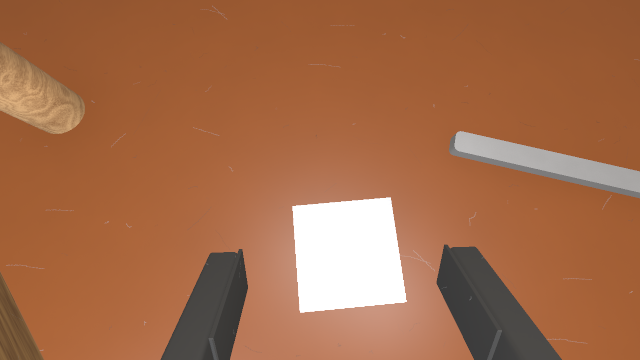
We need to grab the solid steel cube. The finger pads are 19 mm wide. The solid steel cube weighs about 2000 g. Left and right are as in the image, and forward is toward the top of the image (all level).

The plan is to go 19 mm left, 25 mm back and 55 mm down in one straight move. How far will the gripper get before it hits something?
All the way
